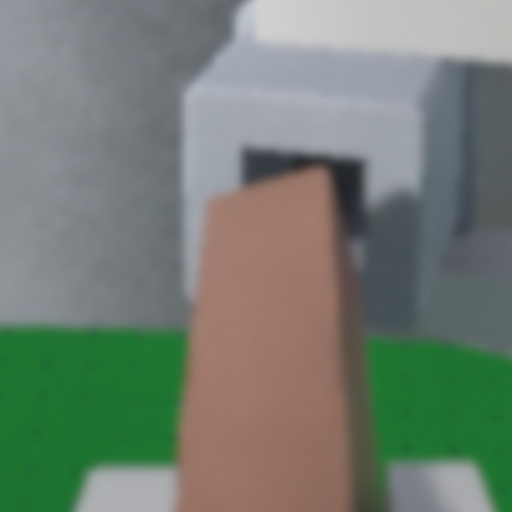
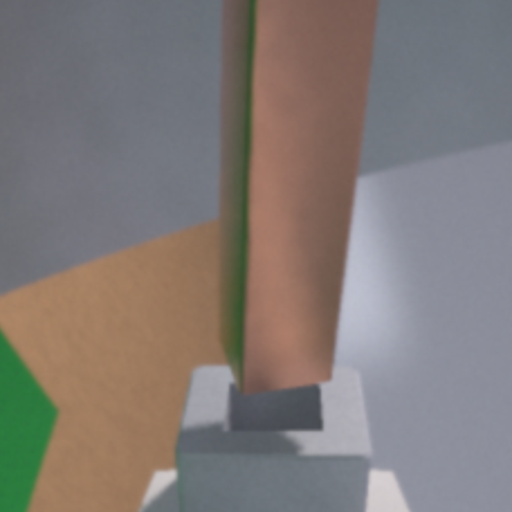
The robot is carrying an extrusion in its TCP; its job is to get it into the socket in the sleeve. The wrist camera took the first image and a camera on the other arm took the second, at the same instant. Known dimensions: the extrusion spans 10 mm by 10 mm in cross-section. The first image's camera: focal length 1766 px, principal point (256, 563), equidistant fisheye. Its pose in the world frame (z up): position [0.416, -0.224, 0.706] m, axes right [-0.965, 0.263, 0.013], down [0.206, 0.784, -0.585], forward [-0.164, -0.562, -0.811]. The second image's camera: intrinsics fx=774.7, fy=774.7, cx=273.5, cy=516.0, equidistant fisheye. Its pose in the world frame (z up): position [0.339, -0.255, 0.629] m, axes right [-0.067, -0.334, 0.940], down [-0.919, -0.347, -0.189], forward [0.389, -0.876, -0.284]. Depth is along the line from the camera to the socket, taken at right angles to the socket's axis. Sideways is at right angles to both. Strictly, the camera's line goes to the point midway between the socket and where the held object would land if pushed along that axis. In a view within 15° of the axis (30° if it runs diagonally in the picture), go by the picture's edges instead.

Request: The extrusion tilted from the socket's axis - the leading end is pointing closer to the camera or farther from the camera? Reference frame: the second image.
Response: farther

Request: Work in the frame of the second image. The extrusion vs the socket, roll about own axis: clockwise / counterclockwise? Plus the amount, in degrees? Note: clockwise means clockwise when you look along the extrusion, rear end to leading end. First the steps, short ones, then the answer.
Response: Across its leading end, its midline runs from (228, 364) to (318, 350)
Matched to the socket, that would run from (227, 355) to (321, 359)
So it's rolled about 17° counterclockwise
Final answer: 17° counterclockwise

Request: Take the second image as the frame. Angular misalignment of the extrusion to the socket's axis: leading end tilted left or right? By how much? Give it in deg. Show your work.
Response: Leading end at (274, 357)
30 mm back along its center line: (291, 88)
If it were straight, that would be at (274, 71)
The difference has a component of 15.6 px right
At about 11.51 px/mm, that's 15.6 / 11.51 = 1.4 mm
Its rear end leans asin(1.4 / 30) = 3° that way, so its leading end points left
Final answer: 3° left
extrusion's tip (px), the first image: (282, 239)
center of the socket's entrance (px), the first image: (302, 211)
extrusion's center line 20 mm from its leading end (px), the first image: (282, 345)
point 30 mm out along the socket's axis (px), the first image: (200, 381)
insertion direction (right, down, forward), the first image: [0.25, -0.55, 0.80]
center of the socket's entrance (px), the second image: (274, 405)
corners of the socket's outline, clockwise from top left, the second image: (229, 383), (320, 383), (323, 431), (223, 430)
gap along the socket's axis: 5.9 mm
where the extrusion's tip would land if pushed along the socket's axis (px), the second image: (274, 405)
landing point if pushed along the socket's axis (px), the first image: (299, 211)
